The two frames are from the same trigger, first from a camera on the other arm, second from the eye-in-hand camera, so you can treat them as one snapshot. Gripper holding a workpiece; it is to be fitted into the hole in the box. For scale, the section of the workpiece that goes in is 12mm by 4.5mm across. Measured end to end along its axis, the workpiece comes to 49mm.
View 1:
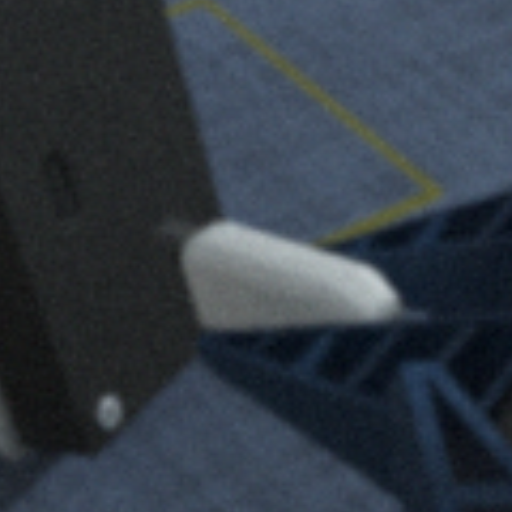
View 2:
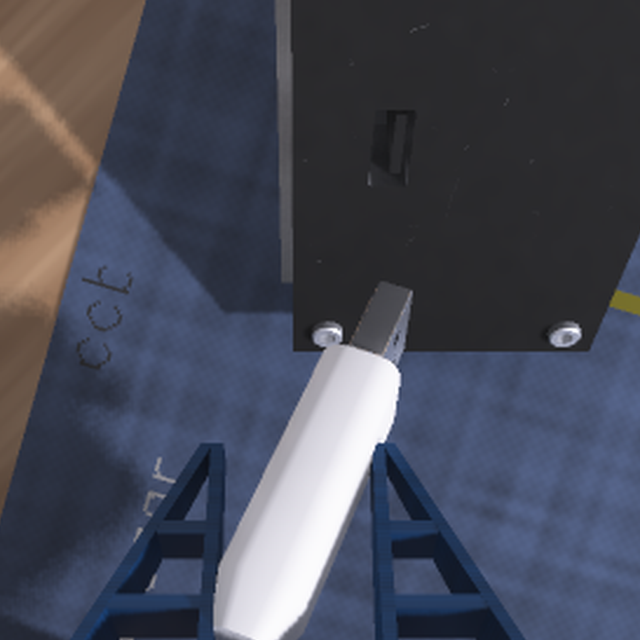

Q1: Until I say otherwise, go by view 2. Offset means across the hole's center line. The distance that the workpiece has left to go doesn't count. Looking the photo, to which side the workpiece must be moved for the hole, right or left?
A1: Right

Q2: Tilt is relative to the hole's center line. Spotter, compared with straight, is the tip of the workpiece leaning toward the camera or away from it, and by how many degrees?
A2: Away from the camera, 4.1°

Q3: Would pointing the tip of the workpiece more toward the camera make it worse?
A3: No

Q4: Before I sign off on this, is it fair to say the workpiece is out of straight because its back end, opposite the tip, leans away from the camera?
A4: No

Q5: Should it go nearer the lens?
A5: Yes

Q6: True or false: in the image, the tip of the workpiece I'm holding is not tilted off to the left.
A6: True

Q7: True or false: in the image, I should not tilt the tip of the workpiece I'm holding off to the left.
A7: False
